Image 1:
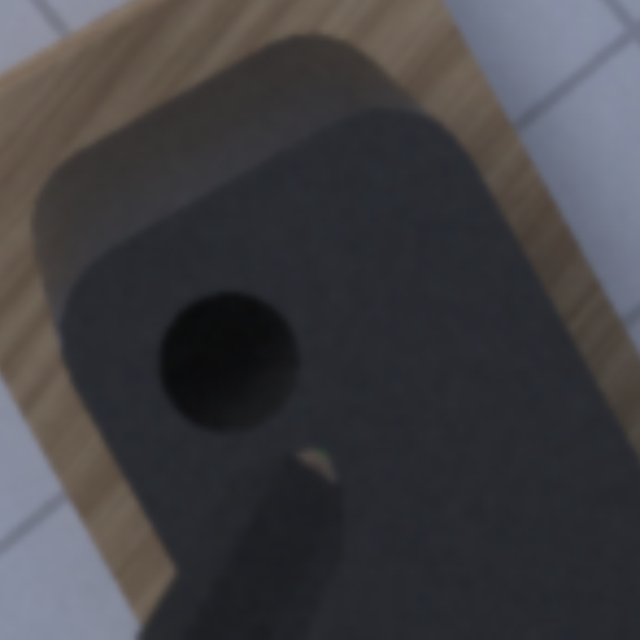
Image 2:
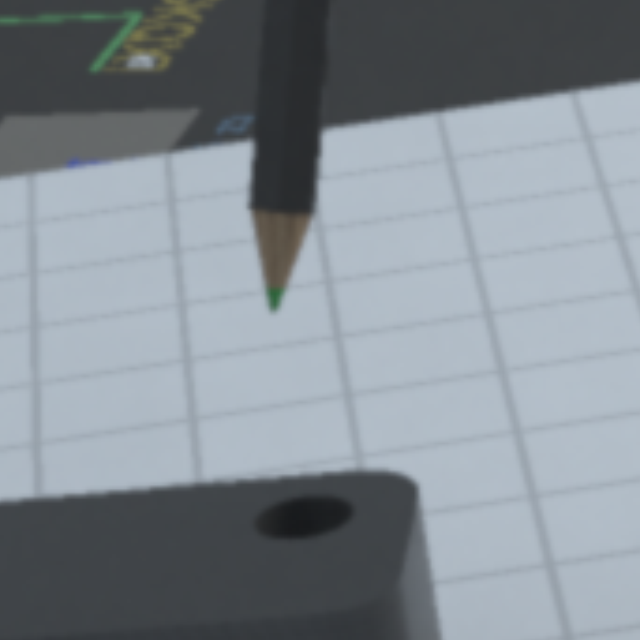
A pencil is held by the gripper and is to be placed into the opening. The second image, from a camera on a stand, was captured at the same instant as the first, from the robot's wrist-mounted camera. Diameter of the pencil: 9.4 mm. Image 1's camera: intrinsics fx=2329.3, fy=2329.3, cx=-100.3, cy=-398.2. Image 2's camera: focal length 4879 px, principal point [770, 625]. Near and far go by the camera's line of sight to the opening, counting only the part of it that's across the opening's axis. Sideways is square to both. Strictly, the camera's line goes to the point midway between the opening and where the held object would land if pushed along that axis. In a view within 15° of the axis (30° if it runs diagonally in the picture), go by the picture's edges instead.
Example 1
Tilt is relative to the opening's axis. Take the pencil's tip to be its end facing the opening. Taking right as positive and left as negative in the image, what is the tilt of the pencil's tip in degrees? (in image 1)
19°

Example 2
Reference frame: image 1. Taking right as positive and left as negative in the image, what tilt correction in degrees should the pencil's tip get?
-19°

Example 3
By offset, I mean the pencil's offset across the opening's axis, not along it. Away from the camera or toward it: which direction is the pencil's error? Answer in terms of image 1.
Toward the camera.

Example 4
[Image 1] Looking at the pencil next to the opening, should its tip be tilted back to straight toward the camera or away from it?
Its tip should be tilted back toward the camera.
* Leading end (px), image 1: [321, 455]
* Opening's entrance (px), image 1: [229, 362]
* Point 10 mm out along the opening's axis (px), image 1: [246, 399]
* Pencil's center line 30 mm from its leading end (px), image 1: [241, 602]
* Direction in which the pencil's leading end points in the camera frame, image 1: [0.35, 0.01, 0.94]
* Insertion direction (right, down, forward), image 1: [-0.02, -0.01, 1.00]
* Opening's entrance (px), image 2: [303, 517]
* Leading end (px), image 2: [273, 312]
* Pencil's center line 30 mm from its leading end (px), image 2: [293, 76]
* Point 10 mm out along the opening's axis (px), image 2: [292, 448]
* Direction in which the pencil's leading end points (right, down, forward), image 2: [-0.10, 0.98, 0.14]
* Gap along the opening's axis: 30.6 mm
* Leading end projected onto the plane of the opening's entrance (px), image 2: [309, 528]
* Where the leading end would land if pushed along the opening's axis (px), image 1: [256, 333]
